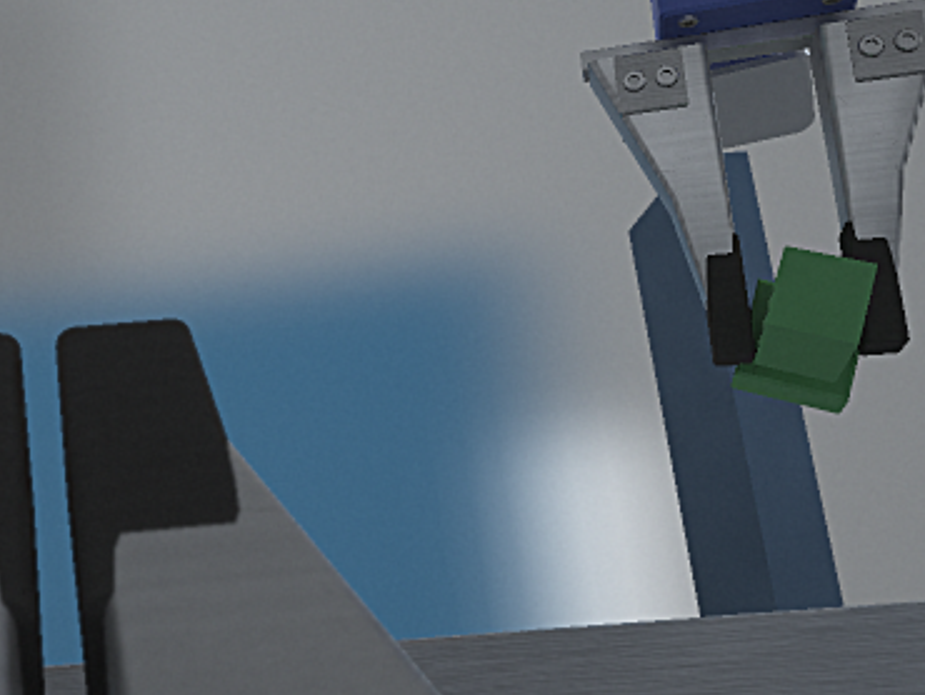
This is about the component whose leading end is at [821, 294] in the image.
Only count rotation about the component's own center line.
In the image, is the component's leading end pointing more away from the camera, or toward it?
Toward

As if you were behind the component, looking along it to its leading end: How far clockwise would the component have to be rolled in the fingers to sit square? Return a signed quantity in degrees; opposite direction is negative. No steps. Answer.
20.0
